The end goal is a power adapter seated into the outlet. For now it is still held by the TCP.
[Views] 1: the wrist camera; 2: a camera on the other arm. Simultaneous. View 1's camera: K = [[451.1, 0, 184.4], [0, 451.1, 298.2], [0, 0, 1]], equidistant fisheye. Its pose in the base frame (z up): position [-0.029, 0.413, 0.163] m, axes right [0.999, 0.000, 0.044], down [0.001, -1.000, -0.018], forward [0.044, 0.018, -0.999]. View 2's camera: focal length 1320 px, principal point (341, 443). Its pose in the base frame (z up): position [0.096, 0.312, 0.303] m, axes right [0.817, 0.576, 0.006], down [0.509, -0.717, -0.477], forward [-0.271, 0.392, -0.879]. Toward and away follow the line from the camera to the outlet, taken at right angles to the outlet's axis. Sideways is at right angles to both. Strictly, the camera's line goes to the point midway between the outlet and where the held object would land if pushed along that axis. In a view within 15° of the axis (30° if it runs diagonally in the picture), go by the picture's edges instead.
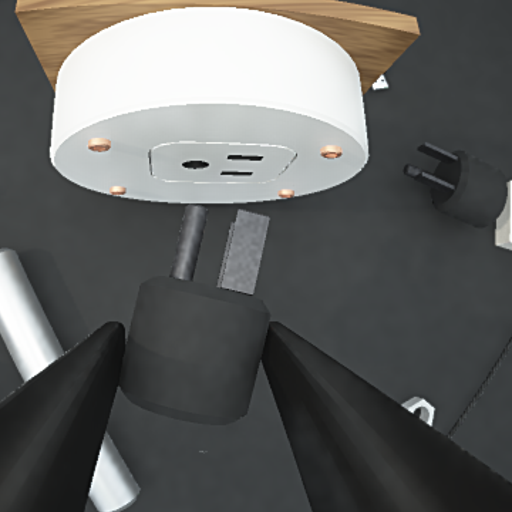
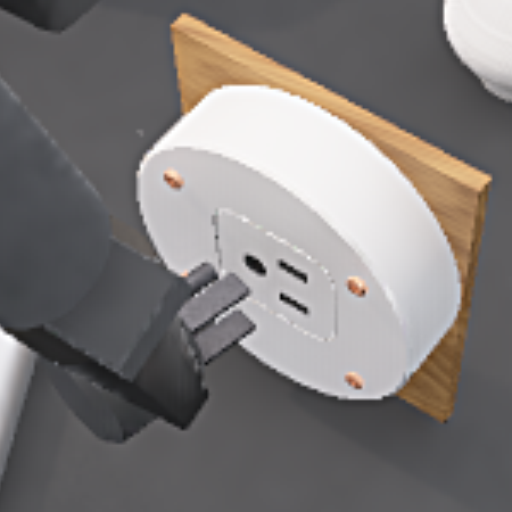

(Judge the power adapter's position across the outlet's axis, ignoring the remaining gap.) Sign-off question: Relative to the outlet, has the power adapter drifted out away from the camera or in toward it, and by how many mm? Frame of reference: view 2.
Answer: In toward the camera, 11.6 mm
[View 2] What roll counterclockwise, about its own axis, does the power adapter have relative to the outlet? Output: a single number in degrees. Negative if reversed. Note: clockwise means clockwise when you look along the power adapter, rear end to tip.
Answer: 3
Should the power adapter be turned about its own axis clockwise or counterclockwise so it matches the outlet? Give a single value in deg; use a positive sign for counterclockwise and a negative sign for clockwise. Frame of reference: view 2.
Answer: -3
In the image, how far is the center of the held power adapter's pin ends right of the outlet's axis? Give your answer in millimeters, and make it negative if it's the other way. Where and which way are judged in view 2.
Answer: -6.1
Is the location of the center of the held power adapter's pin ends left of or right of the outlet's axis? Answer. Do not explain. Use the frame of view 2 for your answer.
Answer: left
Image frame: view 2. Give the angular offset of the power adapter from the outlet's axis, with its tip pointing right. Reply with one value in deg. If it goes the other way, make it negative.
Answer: 12
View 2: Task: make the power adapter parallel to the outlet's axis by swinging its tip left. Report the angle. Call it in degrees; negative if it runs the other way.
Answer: 12
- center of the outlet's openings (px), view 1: (219, 165)
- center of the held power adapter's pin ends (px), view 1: (225, 213)
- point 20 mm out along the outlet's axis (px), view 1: (220, 246)
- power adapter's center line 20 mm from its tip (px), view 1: (203, 307)
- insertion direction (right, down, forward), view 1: [0.00, -1.00, 0.02]
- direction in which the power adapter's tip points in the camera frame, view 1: [0.23, -0.97, 0.03]
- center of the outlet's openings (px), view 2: (275, 277)
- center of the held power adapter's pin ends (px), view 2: (229, 285)
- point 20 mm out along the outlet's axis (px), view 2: (221, 337)
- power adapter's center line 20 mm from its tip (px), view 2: (155, 338)
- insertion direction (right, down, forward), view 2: [0.58, -0.72, 0.39]
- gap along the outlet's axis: 14.7 mm
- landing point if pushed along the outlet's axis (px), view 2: (270, 240)
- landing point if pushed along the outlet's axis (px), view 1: (224, 146)
